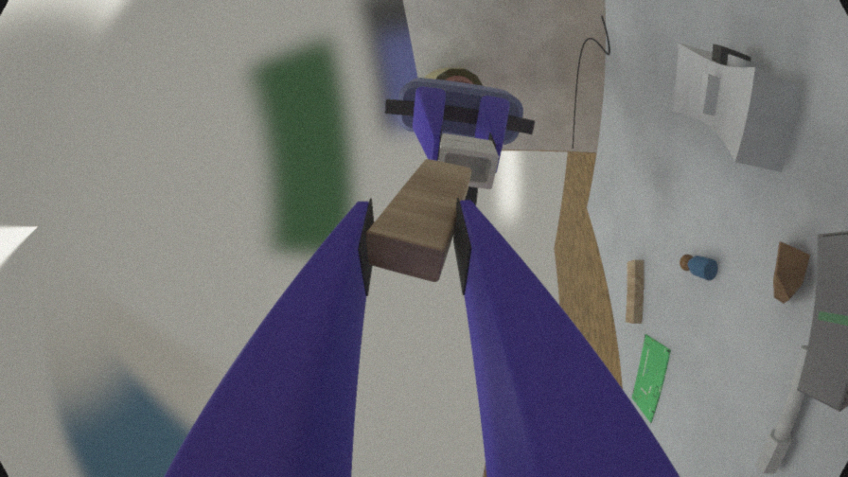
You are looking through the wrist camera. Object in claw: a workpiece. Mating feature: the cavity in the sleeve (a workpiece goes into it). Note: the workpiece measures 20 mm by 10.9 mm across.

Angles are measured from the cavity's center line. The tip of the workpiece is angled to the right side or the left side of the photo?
It is angled to the right side.
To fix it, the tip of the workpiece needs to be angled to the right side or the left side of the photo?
It needs to be angled to the left side.
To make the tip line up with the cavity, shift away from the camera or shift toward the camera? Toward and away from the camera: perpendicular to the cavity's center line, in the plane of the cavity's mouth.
Away
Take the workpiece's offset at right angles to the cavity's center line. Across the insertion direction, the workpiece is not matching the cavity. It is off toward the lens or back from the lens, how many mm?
Toward the lens, 1.7 mm.
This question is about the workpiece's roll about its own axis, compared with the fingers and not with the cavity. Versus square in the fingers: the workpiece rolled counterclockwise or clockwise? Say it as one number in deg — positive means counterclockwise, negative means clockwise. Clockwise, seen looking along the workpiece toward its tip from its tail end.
-6
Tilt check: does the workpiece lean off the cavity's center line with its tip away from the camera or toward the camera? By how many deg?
Away, 3°
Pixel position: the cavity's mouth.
[466, 168]
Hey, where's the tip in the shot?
[446, 174]
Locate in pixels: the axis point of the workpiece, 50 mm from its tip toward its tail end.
[412, 238]
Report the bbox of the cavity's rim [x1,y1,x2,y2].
[442, 152, 492, 183]
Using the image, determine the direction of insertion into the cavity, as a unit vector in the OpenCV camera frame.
[0.09, -0.58, 0.81]
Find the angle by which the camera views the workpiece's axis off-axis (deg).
23°
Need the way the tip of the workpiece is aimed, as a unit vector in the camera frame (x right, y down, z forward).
[0.25, -0.53, 0.81]
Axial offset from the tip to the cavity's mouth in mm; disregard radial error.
10.8 mm
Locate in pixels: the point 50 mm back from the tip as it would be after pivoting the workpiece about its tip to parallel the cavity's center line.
[442, 247]
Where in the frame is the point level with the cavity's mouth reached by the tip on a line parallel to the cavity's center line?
[446, 165]
